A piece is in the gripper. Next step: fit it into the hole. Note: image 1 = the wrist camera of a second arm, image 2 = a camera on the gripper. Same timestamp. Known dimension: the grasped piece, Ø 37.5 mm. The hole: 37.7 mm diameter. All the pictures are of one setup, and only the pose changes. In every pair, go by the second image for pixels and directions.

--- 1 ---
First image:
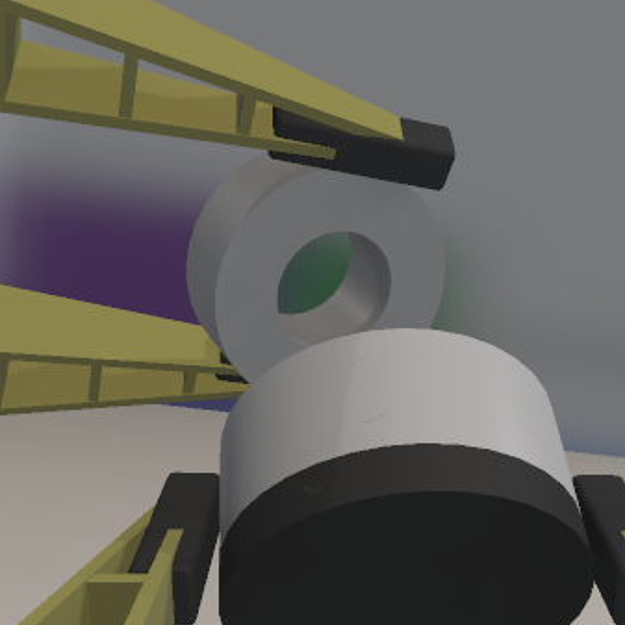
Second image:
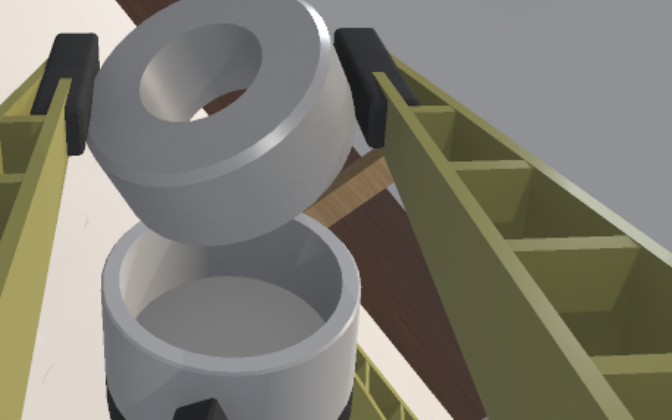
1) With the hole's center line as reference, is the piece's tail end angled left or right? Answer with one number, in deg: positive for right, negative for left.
-21
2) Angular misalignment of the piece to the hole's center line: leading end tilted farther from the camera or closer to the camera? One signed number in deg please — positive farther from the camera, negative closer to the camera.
19
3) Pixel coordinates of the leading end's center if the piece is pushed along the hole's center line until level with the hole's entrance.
[233, 292]
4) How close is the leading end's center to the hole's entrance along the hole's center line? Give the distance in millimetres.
29 mm

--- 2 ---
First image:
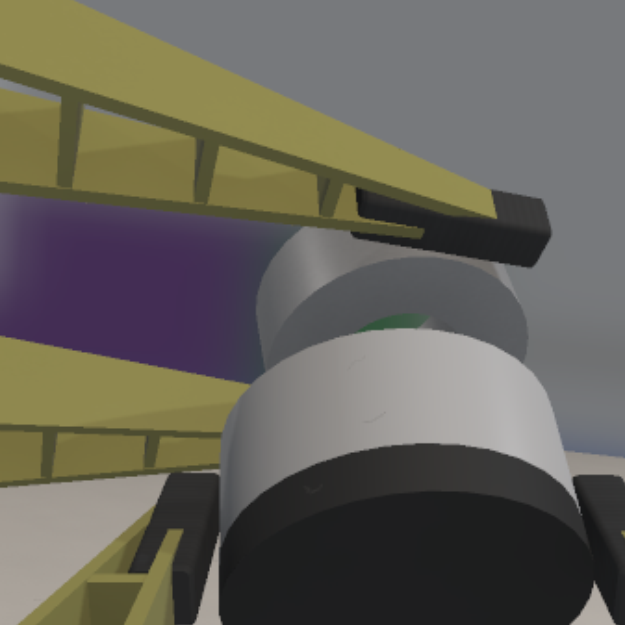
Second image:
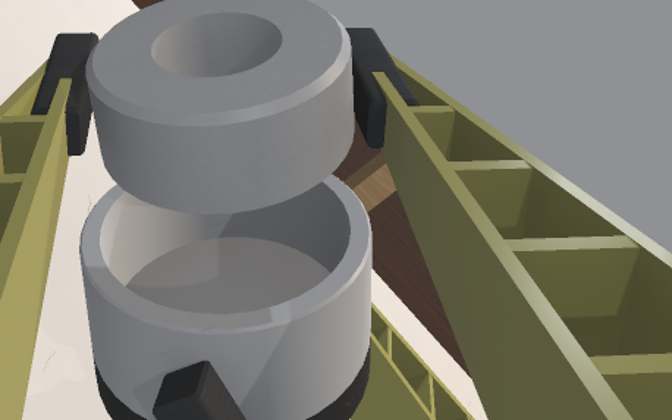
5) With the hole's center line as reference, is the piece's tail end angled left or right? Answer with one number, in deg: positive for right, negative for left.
-3
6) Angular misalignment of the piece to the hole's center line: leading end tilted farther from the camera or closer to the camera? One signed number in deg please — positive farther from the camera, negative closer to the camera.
5
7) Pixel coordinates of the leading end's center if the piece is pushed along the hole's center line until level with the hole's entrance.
[231, 212]
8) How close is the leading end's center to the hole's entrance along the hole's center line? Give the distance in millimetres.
15 mm

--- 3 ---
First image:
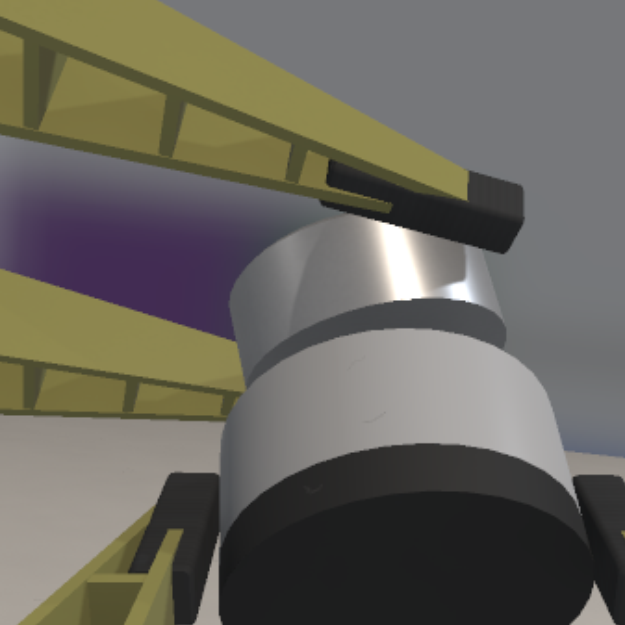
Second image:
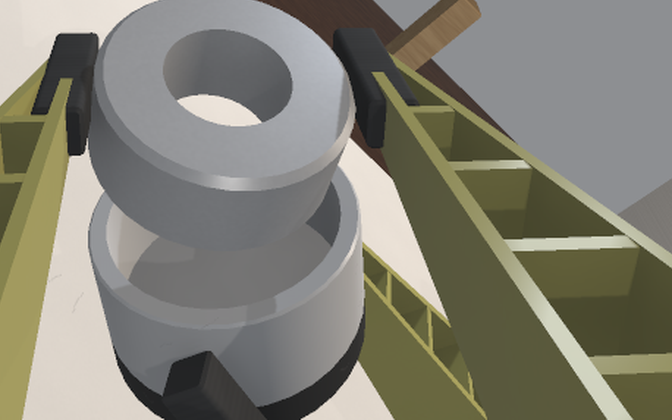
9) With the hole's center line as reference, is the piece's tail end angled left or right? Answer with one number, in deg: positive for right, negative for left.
15
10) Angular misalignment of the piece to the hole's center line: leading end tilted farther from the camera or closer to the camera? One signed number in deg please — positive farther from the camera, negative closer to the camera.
14
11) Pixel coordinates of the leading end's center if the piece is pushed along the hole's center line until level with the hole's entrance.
[222, 212]
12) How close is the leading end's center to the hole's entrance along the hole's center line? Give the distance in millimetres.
15 mm

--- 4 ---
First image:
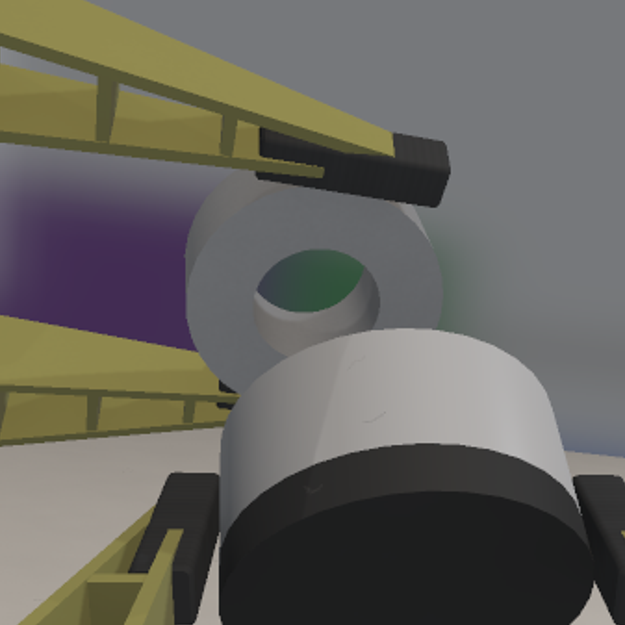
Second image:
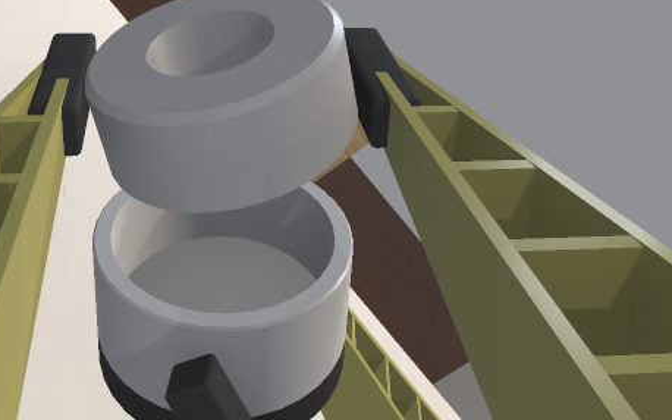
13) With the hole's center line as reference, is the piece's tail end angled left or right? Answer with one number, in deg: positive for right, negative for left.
-13
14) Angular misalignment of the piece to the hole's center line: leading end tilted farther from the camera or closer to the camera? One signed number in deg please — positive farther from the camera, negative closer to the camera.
2
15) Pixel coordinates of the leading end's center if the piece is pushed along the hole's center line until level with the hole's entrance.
[229, 263]
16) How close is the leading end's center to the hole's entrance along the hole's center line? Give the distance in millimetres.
25 mm
